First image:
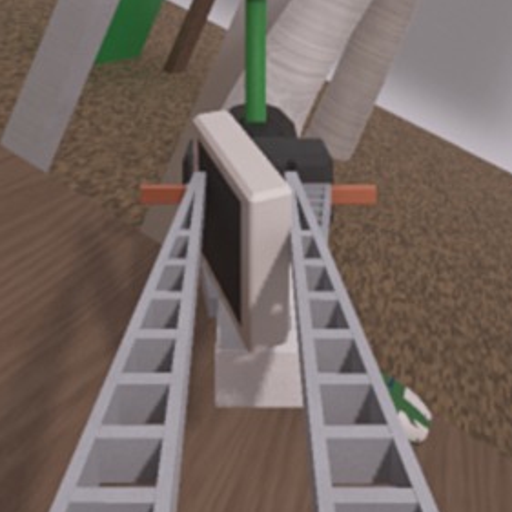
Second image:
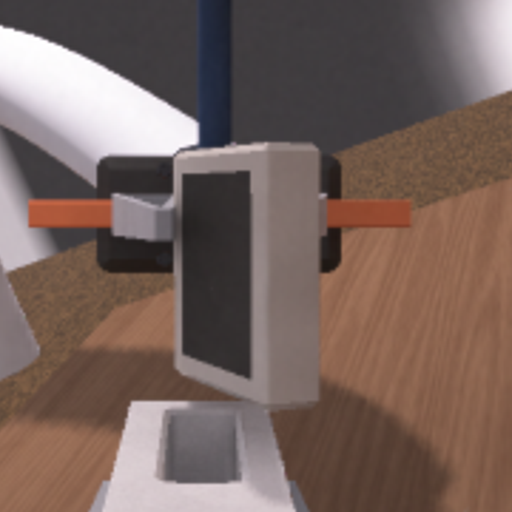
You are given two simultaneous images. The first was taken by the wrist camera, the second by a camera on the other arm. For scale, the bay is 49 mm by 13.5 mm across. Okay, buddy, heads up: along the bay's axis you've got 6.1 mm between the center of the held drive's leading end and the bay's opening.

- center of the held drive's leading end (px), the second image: x=241, y=389
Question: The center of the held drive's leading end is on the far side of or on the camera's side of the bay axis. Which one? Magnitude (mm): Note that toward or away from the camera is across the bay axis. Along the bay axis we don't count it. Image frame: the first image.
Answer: 16.1 mm to the camera's side
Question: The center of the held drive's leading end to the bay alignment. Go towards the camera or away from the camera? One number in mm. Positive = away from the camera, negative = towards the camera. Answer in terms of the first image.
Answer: +16.1
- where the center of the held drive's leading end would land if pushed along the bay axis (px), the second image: x=240, y=419
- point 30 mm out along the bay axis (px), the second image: x=201, y=281
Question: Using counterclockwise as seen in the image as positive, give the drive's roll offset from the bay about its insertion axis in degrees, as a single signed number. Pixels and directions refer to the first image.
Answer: 22
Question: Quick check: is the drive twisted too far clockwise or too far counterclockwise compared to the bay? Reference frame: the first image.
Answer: counterclockwise
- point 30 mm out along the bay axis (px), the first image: x=263, y=192
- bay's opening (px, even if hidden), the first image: x=263, y=276
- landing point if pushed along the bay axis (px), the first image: x=237, y=311
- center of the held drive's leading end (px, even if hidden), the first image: x=237, y=293
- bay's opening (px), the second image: x=201, y=440
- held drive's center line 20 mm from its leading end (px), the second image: x=240, y=290
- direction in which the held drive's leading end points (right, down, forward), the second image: [0.00, 1.00, 0.00]
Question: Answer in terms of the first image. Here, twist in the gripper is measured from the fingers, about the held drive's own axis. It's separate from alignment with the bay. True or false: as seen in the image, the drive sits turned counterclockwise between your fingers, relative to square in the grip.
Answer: True
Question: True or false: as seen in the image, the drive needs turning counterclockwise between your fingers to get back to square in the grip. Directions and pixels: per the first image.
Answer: False
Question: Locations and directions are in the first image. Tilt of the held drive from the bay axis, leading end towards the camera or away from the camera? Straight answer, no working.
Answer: away
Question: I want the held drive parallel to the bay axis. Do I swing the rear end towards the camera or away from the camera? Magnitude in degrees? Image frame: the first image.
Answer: 3° away
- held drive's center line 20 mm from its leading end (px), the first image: x=237, y=236
